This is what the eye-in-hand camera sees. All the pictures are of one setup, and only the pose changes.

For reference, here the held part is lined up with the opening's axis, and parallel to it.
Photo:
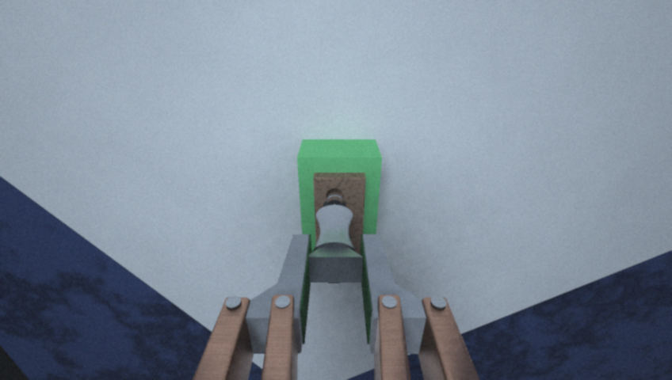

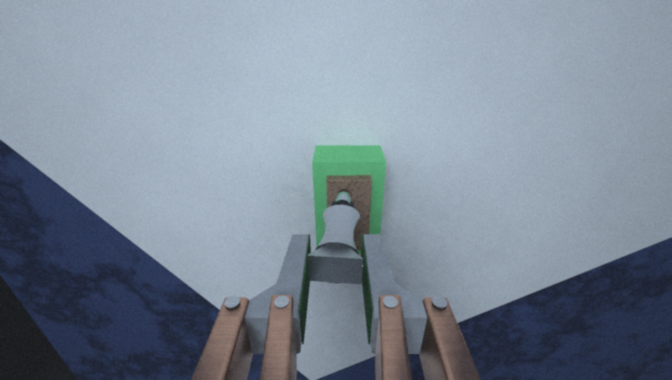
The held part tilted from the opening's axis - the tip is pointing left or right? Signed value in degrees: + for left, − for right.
-4
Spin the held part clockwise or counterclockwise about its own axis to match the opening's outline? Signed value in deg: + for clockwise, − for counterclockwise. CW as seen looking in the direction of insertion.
-1
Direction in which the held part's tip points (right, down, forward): [0.09, -0.48, 0.87]
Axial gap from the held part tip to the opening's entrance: 25.4 mm

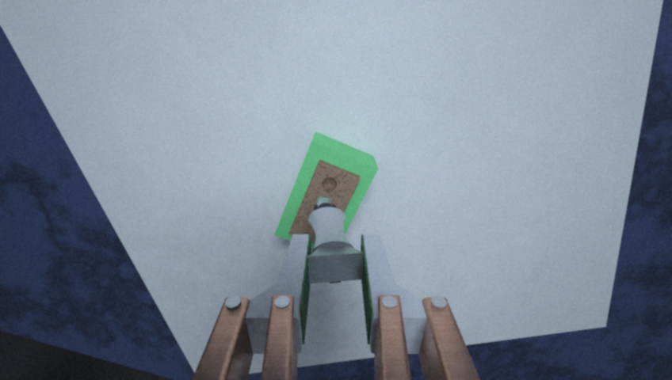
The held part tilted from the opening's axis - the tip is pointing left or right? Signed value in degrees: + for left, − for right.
+8
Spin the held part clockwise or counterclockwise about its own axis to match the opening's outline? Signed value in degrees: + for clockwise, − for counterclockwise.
+23
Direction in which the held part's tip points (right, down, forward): [-0.12, -0.43, 0.90]
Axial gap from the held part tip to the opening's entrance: 29.2 mm

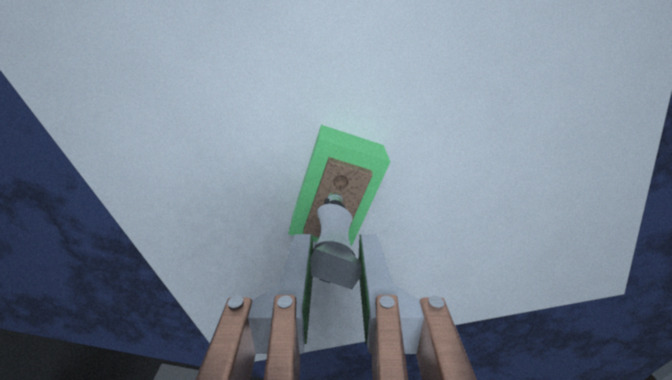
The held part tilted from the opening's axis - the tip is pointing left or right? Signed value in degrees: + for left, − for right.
0
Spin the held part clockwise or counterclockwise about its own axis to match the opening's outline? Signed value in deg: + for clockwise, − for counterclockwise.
-6
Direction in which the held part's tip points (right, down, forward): [0.00, -0.48, 0.88]
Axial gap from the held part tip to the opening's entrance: 22.9 mm

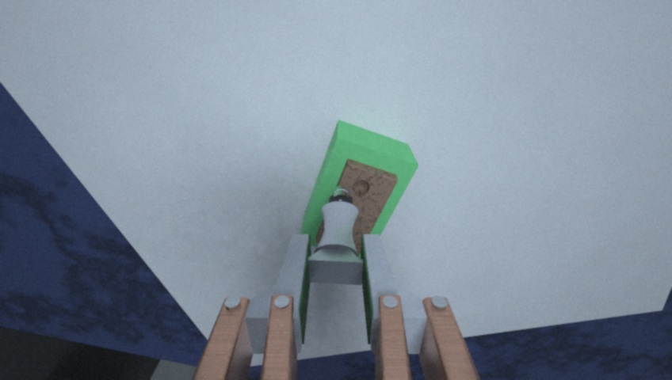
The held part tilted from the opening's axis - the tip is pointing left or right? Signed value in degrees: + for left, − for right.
-3
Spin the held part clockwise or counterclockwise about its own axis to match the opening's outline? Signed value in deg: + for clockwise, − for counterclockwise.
+19
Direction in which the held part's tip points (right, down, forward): [0.07, -0.56, 0.82]
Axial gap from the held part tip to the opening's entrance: 0.6 mm

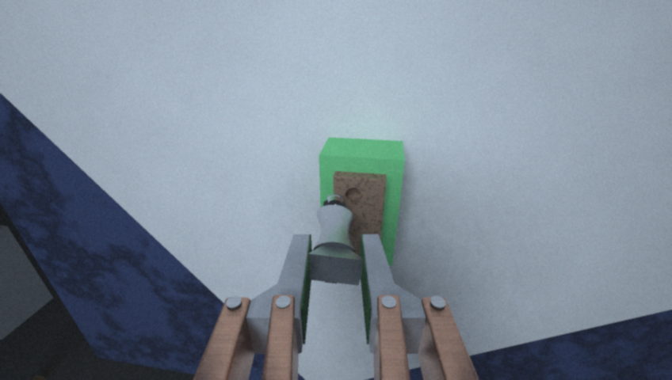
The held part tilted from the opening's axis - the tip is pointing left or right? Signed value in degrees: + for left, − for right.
+9
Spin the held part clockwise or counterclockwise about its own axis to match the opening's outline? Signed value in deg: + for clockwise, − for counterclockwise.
-9
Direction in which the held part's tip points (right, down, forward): [0.00, -0.48, 0.88]
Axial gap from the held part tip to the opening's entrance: 3.9 mm

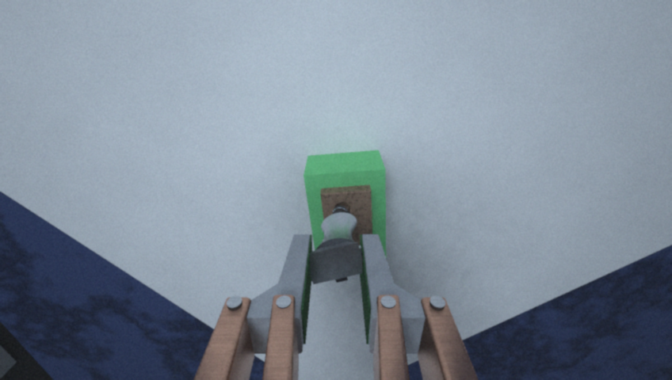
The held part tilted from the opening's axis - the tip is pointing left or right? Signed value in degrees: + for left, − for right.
-3
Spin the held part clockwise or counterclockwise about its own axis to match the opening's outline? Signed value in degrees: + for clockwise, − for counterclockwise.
+12
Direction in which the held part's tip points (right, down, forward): [0.05, -0.29, 0.96]
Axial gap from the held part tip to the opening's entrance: 5.2 mm

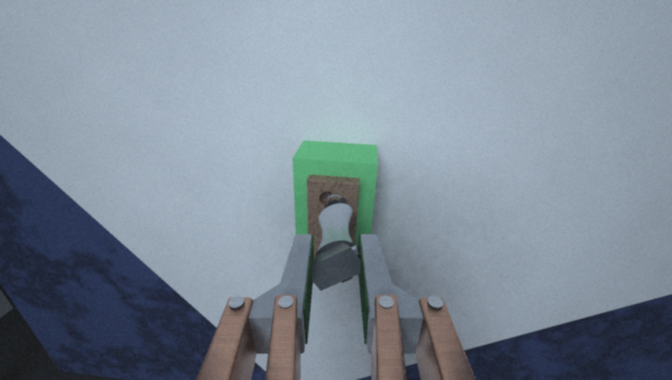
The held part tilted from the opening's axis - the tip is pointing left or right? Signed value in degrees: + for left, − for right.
+6
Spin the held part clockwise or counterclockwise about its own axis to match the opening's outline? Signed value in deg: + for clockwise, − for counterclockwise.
+33
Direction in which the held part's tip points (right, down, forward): [0.00, -0.48, 0.88]
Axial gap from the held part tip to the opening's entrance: 0.6 mm
